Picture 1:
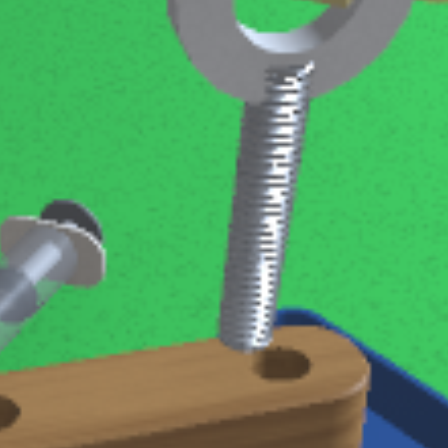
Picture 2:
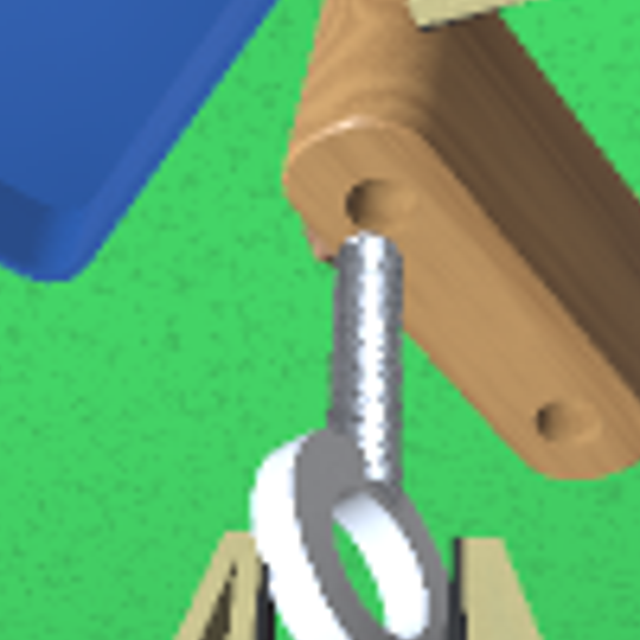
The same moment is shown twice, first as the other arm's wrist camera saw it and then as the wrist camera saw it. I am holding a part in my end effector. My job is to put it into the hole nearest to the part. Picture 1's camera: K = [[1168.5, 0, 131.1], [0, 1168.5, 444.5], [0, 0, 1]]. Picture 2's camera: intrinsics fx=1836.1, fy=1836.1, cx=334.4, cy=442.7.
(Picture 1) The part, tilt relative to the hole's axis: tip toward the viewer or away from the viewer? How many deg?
Away, 7°

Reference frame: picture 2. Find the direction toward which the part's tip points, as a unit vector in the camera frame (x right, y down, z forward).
[0.03, -0.66, 0.75]

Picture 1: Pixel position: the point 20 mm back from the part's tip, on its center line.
(267, 170)

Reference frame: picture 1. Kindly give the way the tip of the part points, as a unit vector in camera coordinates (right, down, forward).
[-0.04, 0.70, 0.71]

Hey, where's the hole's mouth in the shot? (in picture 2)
(382, 207)

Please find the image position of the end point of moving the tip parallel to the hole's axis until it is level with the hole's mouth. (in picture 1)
(243, 352)

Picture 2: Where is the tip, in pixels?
(369, 259)

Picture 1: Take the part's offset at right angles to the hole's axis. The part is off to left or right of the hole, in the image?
Left

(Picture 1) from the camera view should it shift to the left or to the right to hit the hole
to the right

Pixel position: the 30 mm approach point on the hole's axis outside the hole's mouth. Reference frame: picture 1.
(297, 83)

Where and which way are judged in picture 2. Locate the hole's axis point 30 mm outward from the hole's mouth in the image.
(336, 464)

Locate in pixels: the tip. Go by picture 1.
(244, 335)

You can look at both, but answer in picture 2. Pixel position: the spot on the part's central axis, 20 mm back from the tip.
(364, 407)

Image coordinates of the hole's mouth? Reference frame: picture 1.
(279, 364)

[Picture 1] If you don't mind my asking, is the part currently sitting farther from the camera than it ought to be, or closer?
farther

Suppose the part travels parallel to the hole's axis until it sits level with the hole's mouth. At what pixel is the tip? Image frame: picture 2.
(371, 243)

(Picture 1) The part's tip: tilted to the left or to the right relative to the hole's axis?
Left

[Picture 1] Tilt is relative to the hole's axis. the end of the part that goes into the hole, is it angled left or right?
left
